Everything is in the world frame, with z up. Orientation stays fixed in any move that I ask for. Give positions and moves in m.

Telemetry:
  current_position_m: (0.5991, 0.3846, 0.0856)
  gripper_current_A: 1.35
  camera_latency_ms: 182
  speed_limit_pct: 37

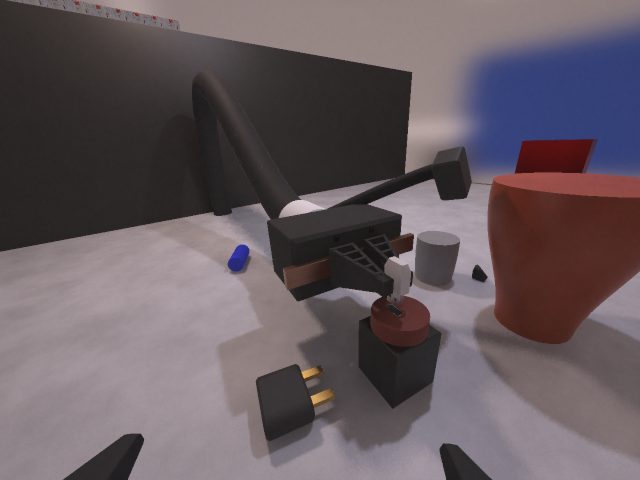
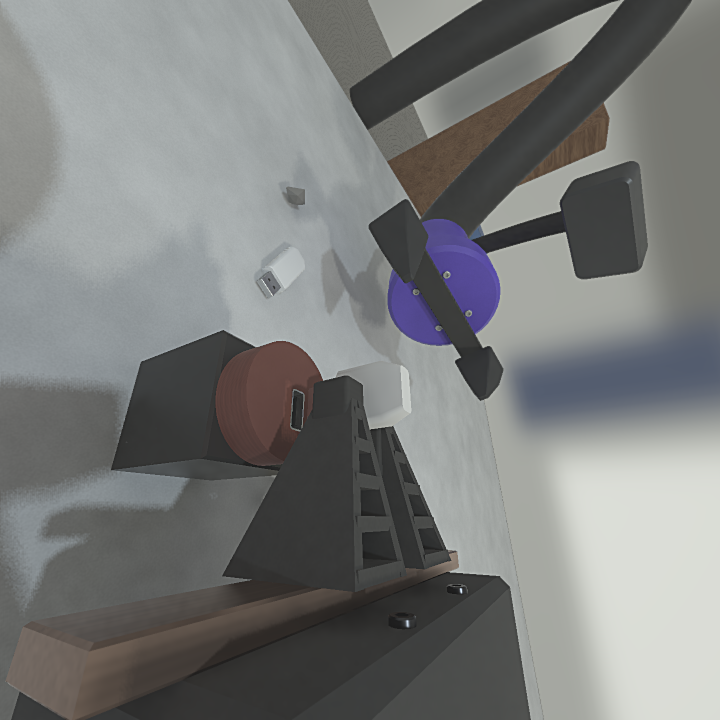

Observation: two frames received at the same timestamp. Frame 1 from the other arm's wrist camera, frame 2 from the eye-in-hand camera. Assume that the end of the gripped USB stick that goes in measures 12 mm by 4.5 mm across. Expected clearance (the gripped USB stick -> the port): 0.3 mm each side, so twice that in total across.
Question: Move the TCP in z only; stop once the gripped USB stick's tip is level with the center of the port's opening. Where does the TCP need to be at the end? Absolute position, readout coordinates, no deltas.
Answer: (0.5991, 0.3846, 0.0798)
